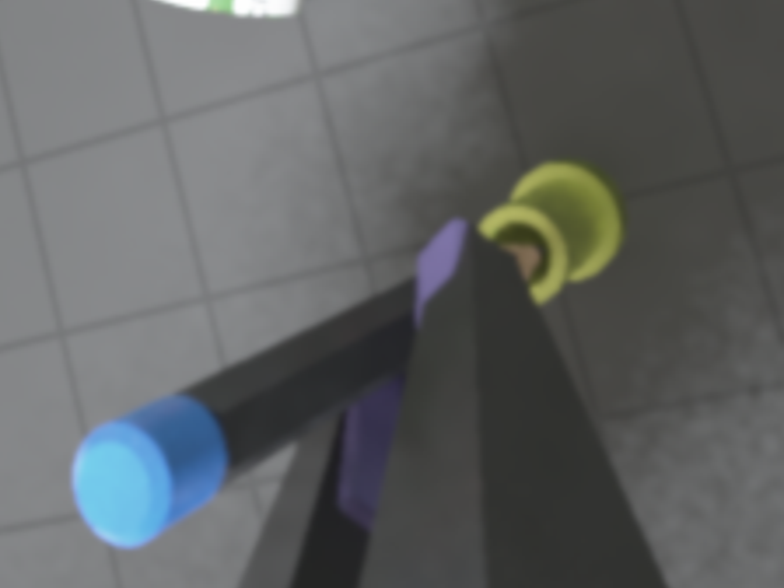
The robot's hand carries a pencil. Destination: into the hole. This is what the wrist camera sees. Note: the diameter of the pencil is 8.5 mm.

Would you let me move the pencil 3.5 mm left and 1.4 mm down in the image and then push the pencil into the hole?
No. Swing the pencil's back end 3° right, pivoting on its leading end. Then make that move, and guide it straight in.
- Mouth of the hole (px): (519, 255)
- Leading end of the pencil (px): (540, 249)
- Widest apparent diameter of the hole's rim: 70 px
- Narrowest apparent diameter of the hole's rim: 62 px
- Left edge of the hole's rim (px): (487, 253)
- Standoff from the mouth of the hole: 1.4 mm
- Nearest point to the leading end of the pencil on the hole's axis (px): (516, 258)
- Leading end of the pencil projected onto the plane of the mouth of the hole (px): (543, 247)
